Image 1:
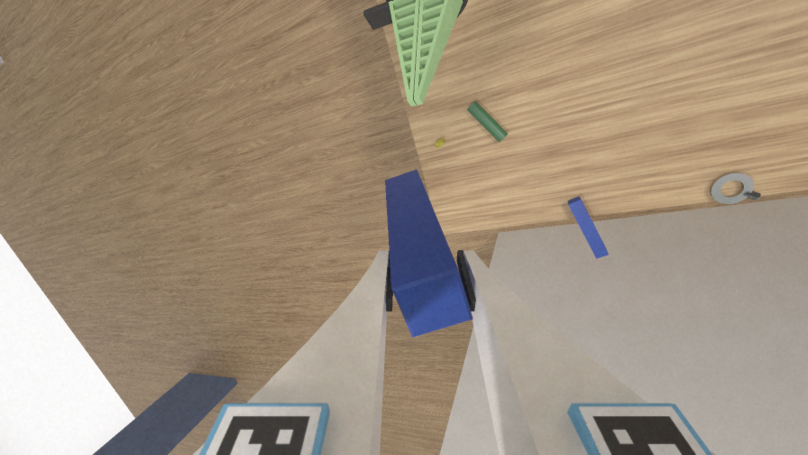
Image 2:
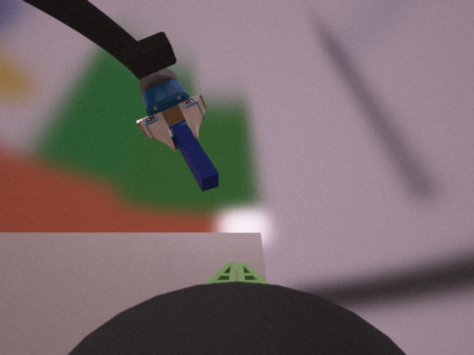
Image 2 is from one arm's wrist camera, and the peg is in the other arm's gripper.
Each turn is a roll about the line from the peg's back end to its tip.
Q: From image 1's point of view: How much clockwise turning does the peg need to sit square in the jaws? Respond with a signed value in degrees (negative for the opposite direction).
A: 18
